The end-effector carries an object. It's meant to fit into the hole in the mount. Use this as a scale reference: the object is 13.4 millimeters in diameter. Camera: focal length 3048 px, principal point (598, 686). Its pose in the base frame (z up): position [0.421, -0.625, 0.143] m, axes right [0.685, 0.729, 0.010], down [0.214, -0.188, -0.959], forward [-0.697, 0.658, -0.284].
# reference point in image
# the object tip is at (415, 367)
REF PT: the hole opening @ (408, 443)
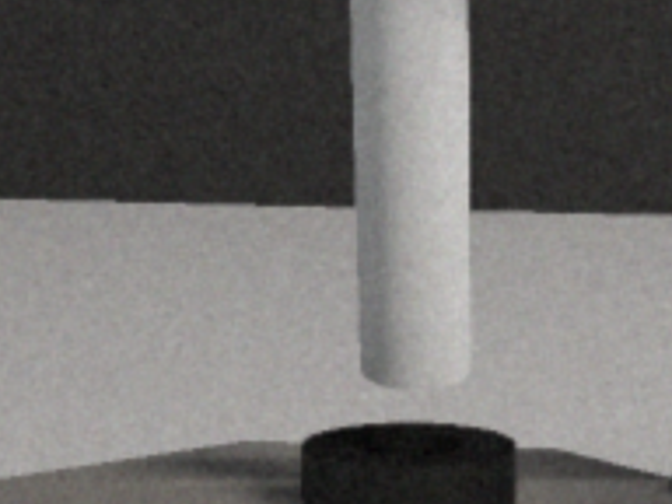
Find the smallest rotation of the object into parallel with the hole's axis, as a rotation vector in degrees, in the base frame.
[-9, -10, 0]
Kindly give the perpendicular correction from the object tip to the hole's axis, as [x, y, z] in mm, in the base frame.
[-1.3, -0.1, 0.0]
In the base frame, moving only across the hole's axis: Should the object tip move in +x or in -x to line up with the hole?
-x
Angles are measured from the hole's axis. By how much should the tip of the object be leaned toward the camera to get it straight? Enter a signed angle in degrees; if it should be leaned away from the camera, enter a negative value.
14°
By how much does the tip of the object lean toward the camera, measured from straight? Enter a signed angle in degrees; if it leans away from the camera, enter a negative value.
-14°
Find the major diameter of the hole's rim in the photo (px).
114
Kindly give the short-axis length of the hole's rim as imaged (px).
24
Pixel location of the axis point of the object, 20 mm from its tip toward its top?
(412, 213)
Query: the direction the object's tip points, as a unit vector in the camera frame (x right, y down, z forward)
[-0.01, 0.87, 0.50]
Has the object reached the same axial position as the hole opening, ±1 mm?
no
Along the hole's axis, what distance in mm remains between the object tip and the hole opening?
9.6 mm
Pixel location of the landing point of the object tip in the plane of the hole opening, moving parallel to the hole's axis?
(416, 445)
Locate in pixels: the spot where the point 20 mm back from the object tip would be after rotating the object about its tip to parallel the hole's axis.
(414, 203)
